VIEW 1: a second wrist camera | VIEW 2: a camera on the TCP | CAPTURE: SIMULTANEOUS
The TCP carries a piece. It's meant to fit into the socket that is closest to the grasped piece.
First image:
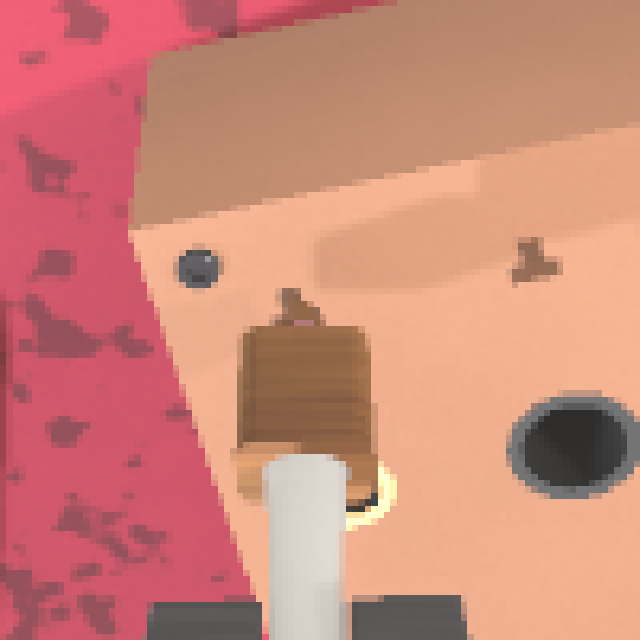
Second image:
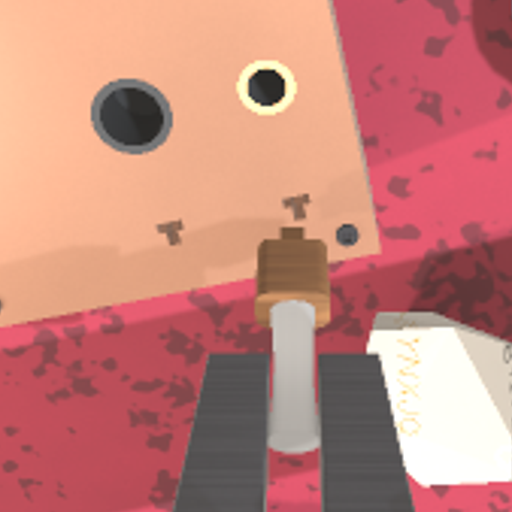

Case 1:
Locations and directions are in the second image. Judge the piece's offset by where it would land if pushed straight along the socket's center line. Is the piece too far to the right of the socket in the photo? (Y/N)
N
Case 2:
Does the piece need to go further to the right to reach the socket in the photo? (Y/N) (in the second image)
Y
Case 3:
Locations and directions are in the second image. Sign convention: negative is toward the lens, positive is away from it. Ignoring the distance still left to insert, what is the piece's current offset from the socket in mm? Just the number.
3
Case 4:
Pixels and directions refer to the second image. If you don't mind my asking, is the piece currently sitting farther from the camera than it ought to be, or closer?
farther
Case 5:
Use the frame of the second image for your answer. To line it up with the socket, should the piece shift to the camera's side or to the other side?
the camera's side
